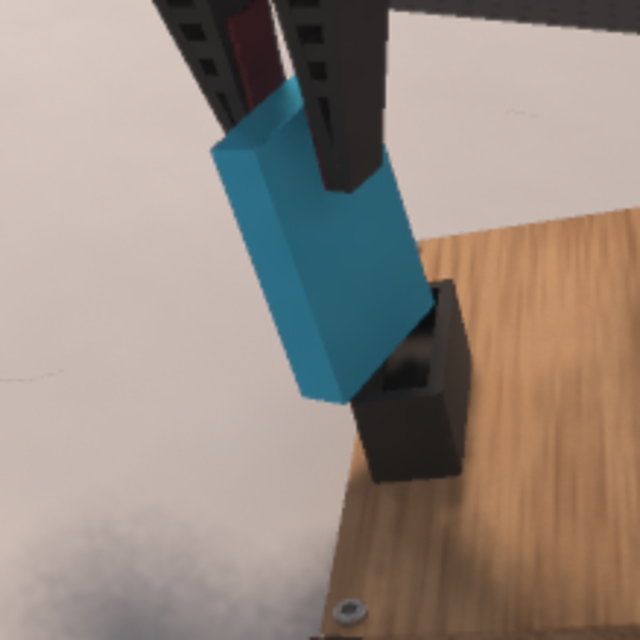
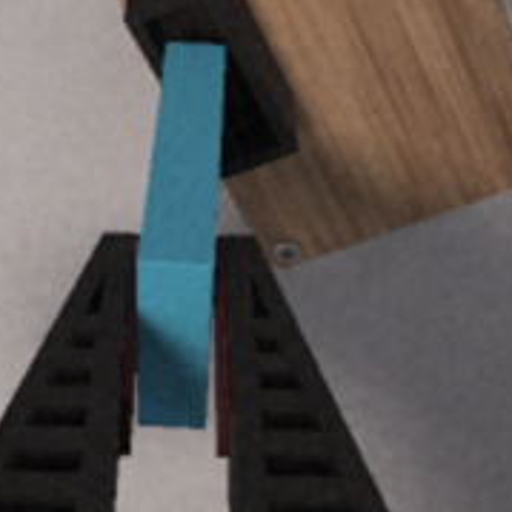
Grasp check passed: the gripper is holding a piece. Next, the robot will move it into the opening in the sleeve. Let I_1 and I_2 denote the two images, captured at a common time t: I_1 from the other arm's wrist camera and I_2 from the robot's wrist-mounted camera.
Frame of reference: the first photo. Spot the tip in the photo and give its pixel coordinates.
(369, 350)
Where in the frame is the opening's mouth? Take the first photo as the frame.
(403, 338)
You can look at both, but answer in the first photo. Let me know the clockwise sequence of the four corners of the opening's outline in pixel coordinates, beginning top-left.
(382, 295), (439, 287), (427, 386), (364, 393)
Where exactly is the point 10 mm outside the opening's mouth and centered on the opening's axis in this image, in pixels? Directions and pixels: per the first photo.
(393, 297)
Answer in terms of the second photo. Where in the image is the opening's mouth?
(213, 85)
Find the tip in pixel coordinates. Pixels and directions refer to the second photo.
(193, 118)
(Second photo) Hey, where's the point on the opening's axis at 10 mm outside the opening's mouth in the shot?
(213, 115)
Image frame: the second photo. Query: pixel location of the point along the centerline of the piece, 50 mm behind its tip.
(176, 312)
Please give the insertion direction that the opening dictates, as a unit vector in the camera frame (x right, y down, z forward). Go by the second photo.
[0.01, -0.47, 0.88]
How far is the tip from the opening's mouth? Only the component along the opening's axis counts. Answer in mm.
1 mm
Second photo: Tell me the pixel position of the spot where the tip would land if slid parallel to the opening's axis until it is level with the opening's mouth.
(193, 115)
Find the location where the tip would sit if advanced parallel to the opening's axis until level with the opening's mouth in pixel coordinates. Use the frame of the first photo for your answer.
(370, 354)
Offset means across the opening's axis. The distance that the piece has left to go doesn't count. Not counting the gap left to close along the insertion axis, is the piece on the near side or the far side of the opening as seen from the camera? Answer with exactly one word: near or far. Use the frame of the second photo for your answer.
far
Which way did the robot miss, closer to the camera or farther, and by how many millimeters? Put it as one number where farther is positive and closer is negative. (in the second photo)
+7 mm
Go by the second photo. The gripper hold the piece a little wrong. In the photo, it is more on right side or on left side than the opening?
Left side
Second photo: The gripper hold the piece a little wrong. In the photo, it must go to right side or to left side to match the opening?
Right side
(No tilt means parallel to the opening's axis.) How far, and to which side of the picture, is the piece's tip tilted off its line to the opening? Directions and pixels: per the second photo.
1.8° to the right
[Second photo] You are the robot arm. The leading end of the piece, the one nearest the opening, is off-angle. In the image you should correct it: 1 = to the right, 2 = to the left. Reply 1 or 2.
2
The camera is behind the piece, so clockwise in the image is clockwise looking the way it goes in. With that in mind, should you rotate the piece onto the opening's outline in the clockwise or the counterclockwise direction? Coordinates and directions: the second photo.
Rotate it in the counterclockwise direction.
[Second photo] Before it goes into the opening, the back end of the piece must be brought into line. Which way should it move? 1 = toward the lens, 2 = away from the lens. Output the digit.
1
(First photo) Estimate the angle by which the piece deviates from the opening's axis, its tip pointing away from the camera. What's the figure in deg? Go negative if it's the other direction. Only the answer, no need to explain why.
0.6
